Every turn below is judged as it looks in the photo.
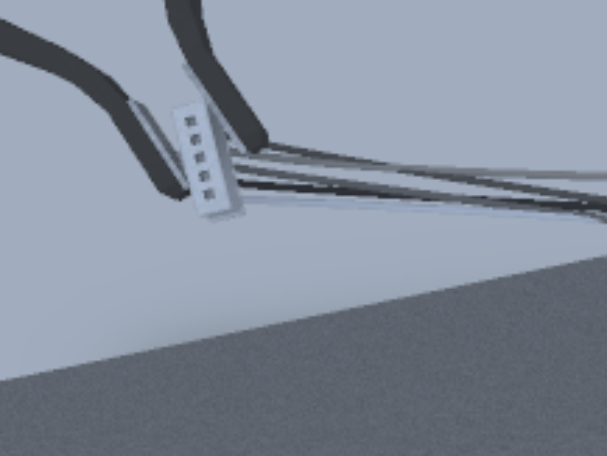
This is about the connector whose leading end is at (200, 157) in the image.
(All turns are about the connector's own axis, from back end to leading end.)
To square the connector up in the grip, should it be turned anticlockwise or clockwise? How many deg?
19 degrees anticlockwise
